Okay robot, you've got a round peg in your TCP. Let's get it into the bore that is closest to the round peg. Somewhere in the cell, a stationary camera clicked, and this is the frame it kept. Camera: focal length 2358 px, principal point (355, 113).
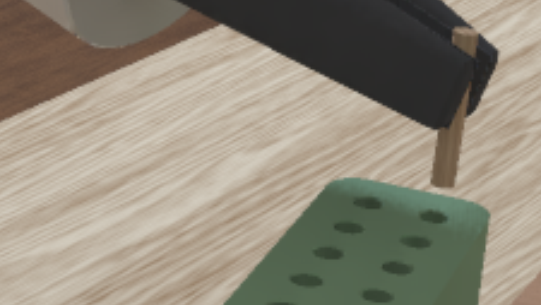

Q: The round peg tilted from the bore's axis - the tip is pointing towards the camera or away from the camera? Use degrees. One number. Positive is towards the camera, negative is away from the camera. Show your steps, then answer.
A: Tip at (442, 184)
30 mm back along its center line: (464, 43)
If it were straight, that would be at (460, 45)
The difference has a component of 2.2 px away from the camera
At about 1.62 px/mm, that's 2.2 / 1.62 = 1.4 mm
Its top leans asin(1.4 / 30) = 3° that way, so its tip points towards the camera
Final answer: 3
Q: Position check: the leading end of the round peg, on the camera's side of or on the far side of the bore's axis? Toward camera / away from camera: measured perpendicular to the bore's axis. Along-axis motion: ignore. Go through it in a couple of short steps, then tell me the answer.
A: Tip at (442, 184), bore at (415, 240)
Gap along the axis ≈ 14.1 mm
Pushed straight in, it lands at (434, 247)
Its miss has a component of 4.3 px towards the camera
Scale that way ≈ 1.96 px/mm
Offset = 4.3 / 1.96 = 2.2 mm
Final answer: Camera's side
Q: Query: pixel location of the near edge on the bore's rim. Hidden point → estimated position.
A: (415, 247)
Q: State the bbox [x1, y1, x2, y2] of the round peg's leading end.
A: [430, 179, 454, 188]
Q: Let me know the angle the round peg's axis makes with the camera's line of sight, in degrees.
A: 70
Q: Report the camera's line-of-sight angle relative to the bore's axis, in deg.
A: 66
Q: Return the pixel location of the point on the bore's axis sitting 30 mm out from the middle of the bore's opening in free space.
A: (432, 105)
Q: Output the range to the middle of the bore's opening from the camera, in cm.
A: 48.6 cm
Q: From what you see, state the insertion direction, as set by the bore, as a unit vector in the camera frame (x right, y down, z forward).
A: [-0.10, 0.93, 0.35]
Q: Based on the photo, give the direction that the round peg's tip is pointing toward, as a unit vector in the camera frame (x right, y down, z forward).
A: [-0.13, 0.94, 0.31]
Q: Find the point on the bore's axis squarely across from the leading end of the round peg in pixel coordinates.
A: (423, 177)
